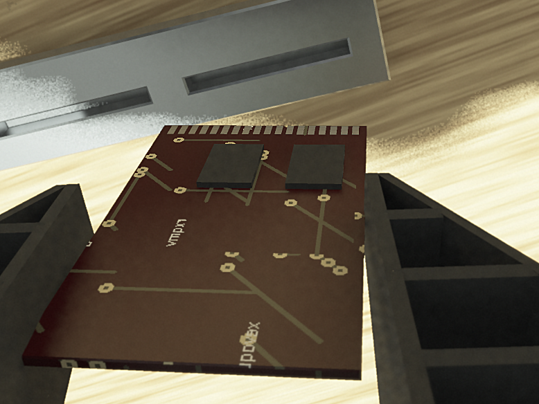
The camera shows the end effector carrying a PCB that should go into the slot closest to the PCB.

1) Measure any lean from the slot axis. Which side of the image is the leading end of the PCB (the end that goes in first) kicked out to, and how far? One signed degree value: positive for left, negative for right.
-6.5°
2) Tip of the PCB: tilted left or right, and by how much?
Right by 6.5°
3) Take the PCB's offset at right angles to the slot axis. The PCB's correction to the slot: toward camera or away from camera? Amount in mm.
Away from camera, 2.1 mm.
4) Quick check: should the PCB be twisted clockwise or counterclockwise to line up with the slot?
counterclockwise
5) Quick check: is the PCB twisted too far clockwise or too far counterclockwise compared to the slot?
clockwise
